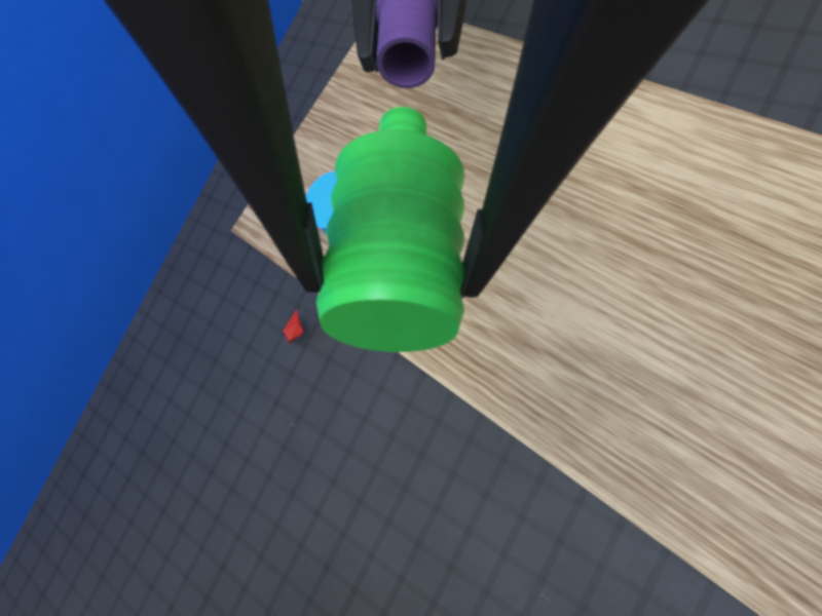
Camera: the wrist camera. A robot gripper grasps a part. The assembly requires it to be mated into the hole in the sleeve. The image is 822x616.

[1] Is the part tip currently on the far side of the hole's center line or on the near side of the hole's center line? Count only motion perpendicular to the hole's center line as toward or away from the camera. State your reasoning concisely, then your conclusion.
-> Tip at (403, 124), hole at (406, 64)
Gap along the axis ≈ 21.4 mm
Pushed straight in, it lands at (405, 76)
Its miss has a component of 12.2 px to the far side
Scale that way ≈ 2.57 px/mm
Offset = 12.2 / 2.57 = 4.7 mm
=> far side

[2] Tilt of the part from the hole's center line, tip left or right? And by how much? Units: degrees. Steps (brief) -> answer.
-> Tip at (403, 124)
50 mm back along its center line: (394, 260)
If it were straight, that would be at (397, 259)
The difference has a component of 3.6 px left
At about 3.6 px/mm, that's 3.6 / 3.6 = 1.0 mm
Its back end leans asin(1.0 / 50) = 1° that way, so its tip points right
=> 1° right
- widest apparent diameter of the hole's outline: 48 px
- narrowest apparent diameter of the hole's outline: 41 px
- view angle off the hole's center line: 39°
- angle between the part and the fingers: 91°
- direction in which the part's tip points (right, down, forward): [0.04, -0.91, 0.41]
